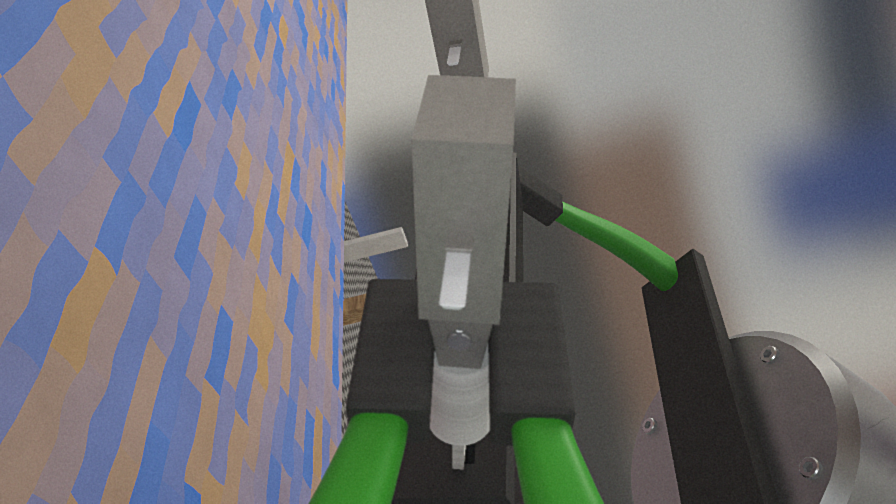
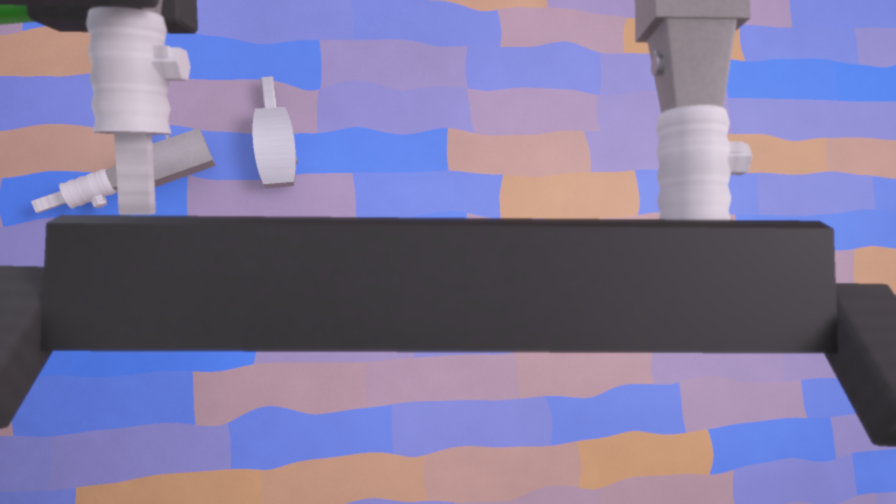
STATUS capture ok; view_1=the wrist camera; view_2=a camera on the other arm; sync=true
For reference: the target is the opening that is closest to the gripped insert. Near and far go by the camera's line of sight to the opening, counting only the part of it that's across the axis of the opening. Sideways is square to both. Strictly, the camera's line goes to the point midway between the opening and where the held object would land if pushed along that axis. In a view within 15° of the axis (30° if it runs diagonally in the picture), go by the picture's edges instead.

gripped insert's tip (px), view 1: (459, 457)
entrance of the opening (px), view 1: (467, 450)
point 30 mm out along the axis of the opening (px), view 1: (434, 332)
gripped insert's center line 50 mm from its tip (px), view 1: (464, 227)
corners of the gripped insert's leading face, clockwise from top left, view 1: (454, 445), (465, 446), (463, 470), (452, 469)
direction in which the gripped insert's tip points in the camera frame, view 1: [0.00, 0.75, 0.66]
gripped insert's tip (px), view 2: (137, 213)
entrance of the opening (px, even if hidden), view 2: (147, 220)
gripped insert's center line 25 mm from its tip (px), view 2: (128, 38)
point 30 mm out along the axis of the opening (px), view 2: (154, 18)
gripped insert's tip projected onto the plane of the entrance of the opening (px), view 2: (137, 221)
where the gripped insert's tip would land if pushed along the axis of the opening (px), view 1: (460, 461)

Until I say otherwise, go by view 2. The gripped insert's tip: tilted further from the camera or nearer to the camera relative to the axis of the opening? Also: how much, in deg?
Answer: further, 9.6°

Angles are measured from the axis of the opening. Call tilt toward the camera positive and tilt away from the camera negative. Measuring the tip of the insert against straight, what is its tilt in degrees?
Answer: -9.6°

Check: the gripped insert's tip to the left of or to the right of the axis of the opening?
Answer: left

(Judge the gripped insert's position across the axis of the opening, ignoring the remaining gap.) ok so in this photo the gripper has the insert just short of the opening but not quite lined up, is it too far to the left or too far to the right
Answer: too far to the left

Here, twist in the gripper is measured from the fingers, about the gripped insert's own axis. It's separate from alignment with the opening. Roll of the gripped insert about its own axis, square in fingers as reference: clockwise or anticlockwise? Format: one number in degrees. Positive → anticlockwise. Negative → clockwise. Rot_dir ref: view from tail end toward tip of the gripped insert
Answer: -3.6

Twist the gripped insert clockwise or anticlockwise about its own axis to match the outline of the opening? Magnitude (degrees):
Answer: anticlockwise, 0.8°

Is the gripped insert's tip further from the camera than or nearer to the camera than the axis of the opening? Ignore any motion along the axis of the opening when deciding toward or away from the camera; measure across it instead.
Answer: further

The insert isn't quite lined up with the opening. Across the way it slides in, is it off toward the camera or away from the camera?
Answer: away
